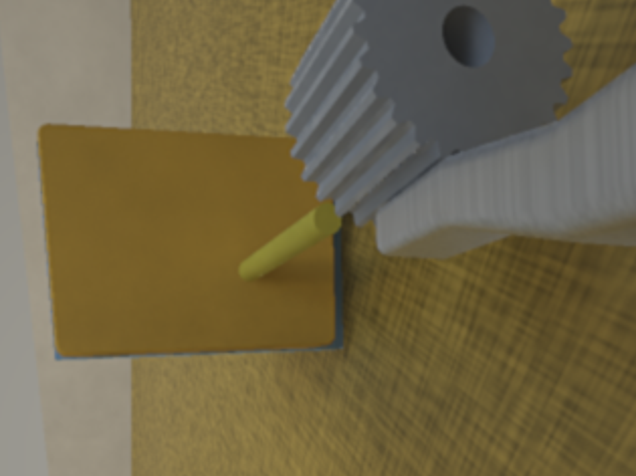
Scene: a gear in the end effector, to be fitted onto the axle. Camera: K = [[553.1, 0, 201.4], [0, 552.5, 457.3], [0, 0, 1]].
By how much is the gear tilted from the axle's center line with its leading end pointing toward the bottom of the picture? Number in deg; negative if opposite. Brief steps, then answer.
Leading end at x=378, y=130
20 mm back along its center line: x=451, y=54
If it were straight, that would be at x=450, y=71
The difference has a component of 17.0 px toward the top of the picture
At about 7.03 px/mm, that's 17.0 / 7.03 = 2.4 mm
Its back end leans asin(2.4 / 20) = 7° that way, so its leading end points toward the bottom of the picture
Answer: +7
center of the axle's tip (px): x=327, y=218
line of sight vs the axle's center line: 31°
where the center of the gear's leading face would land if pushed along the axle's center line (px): x=283, y=209
